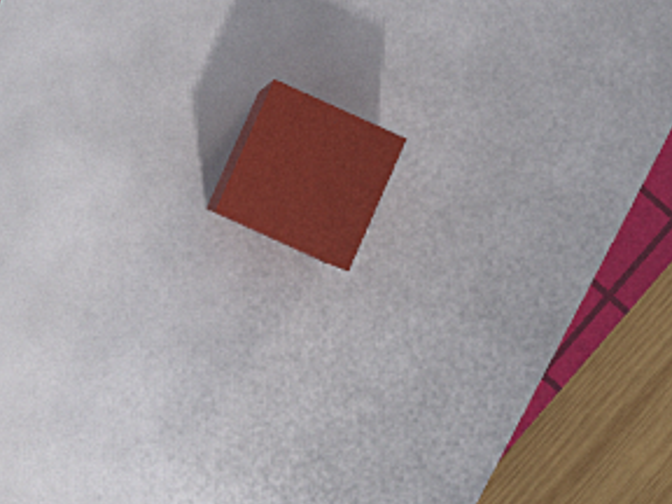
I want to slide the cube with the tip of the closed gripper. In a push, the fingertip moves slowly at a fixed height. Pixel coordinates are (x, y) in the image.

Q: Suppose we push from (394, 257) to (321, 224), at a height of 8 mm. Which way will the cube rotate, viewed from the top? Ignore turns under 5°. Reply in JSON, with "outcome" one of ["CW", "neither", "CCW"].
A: {"outcome": "CW"}
